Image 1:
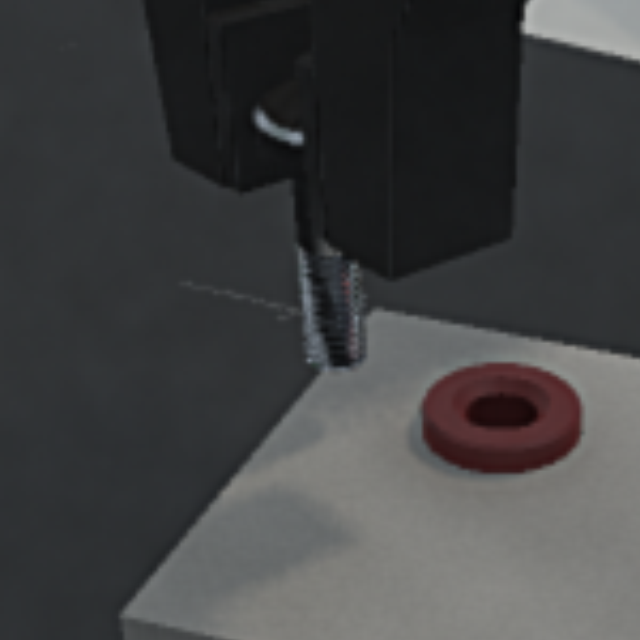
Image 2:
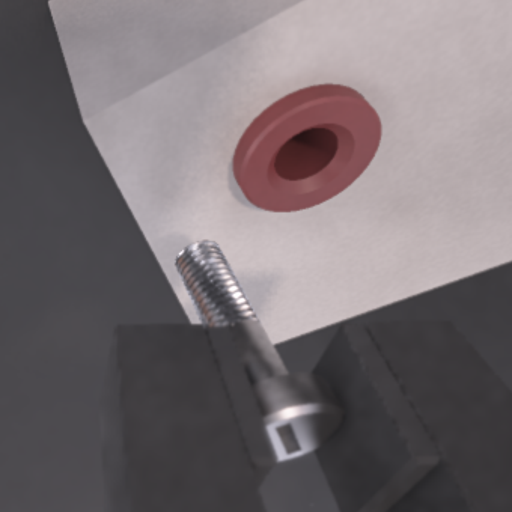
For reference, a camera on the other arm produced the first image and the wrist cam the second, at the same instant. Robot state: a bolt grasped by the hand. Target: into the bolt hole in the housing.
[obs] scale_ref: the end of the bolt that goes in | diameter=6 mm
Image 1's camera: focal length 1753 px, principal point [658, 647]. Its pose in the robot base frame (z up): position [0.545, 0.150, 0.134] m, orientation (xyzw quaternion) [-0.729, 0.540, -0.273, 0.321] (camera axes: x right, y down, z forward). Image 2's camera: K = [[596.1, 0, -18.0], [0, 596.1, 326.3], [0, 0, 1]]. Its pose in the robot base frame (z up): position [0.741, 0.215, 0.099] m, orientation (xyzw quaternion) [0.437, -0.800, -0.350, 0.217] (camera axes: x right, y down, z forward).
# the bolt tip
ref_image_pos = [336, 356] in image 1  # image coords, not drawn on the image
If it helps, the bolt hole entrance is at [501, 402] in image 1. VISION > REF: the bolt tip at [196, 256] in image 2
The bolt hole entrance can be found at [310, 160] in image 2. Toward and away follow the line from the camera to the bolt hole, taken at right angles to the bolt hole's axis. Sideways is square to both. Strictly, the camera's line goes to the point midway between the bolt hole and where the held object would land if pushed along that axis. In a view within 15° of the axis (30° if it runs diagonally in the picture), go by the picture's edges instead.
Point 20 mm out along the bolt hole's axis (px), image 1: [500, 216]
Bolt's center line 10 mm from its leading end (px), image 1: [330, 268]
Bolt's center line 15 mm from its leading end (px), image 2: [243, 348]
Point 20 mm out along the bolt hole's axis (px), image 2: [393, 277]
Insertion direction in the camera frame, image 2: [-0.04, -0.75, 0.66]
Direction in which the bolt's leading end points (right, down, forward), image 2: [-0.12, -0.77, 0.63]
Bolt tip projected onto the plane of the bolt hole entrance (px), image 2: [188, 236]
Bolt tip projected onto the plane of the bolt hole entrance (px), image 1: [338, 390]

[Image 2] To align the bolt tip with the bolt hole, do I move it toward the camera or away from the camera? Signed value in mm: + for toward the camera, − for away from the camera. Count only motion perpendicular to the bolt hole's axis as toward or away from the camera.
1.7

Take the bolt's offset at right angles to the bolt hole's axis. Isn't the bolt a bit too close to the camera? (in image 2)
No

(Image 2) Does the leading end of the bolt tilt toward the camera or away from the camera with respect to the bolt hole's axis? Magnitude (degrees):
5° toward

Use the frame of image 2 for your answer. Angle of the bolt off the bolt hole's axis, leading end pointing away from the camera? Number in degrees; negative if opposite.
-5

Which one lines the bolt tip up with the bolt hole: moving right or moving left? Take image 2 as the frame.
Right

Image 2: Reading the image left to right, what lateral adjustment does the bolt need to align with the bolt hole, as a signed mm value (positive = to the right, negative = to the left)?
+16.2 mm

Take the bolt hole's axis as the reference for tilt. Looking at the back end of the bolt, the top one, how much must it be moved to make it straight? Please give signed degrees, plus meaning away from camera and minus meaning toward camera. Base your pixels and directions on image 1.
+5°
